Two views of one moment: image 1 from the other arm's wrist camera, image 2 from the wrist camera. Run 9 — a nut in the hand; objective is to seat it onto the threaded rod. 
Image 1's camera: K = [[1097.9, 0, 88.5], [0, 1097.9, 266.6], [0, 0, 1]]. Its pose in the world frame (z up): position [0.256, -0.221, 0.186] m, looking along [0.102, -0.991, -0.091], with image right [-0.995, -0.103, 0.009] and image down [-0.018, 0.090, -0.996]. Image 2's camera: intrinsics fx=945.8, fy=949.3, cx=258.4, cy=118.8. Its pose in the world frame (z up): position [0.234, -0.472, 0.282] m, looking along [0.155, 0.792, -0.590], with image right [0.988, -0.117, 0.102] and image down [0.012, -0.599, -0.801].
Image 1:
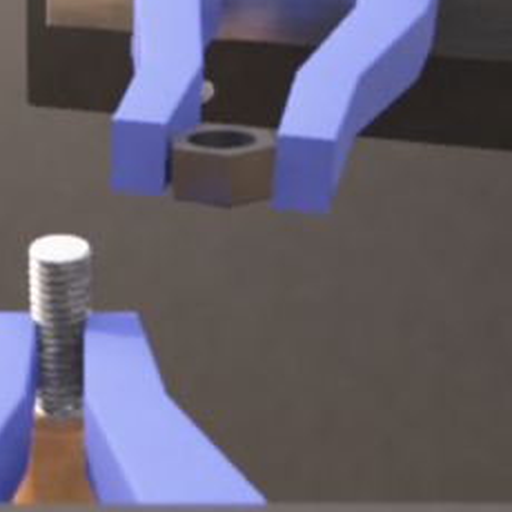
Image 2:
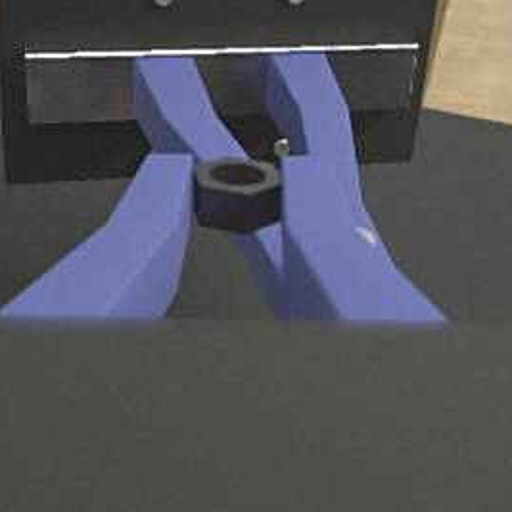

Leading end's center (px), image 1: (220, 190)
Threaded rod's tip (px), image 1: (60, 247)
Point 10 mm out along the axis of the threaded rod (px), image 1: (59, 174)
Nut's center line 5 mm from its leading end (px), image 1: (221, 152)
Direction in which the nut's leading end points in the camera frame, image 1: [0.03, 0.93, 0.37]
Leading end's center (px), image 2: (235, 214)
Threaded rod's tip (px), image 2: (351, 235)
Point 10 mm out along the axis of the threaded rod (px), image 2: (355, 178)
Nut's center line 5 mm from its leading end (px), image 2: (237, 185)
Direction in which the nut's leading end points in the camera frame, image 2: [-0.07, 0.94, 0.33]
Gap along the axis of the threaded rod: 7 mm
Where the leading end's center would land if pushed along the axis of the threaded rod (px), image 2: (234, 253)
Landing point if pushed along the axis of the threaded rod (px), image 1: (218, 236)
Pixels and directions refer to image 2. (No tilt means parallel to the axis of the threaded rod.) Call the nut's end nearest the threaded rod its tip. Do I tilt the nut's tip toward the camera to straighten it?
Yes.
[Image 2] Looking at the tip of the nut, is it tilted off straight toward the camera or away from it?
Away
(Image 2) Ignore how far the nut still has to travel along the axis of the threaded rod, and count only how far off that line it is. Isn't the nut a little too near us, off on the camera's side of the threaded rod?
Yes
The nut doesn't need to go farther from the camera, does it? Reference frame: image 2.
Yes, it does.
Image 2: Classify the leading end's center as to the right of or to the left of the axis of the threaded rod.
Left
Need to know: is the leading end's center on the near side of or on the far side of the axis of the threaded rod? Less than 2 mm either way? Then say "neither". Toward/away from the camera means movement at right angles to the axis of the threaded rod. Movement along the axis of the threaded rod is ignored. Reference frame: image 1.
Far side
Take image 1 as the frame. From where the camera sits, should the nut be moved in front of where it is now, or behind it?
in front
